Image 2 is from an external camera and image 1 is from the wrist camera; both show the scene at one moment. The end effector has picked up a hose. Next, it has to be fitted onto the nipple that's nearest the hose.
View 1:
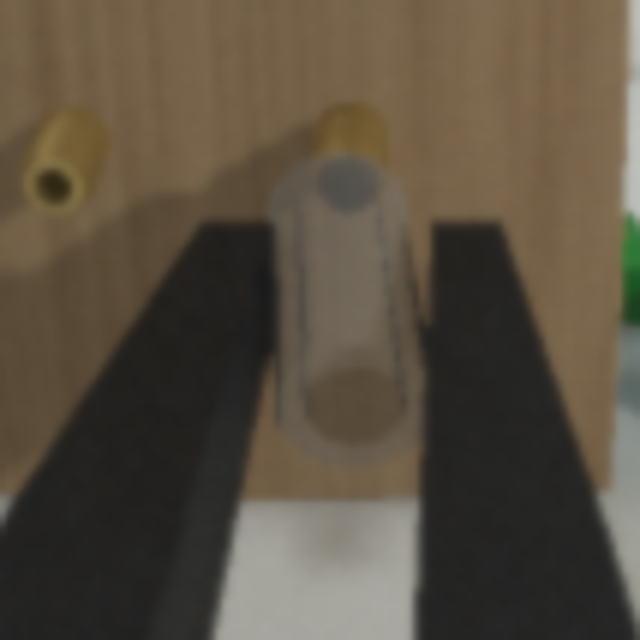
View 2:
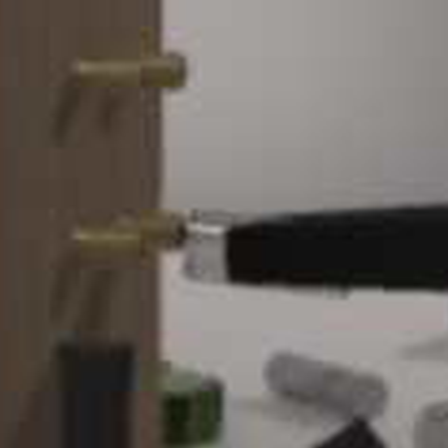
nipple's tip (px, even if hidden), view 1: (348, 184)
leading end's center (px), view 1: (337, 209)
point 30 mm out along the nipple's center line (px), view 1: (338, 336)
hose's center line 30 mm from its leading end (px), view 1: (354, 392)
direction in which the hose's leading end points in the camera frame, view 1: [-0.12, -0.42, 0.90]
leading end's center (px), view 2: (189, 243)
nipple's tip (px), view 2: (182, 232)
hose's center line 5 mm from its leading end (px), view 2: (214, 246)
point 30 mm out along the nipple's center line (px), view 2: (331, 236)
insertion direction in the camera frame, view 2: [-0.97, 0.02, 0.24]
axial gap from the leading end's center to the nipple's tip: 1.7 mm
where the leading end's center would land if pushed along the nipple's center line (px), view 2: (181, 243)
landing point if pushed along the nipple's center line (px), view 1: (338, 201)
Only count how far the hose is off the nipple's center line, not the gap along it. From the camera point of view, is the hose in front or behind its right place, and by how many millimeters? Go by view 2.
In front, 1.0 mm
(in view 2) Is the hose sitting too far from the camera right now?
No
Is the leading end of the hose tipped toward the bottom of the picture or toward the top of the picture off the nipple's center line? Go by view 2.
up
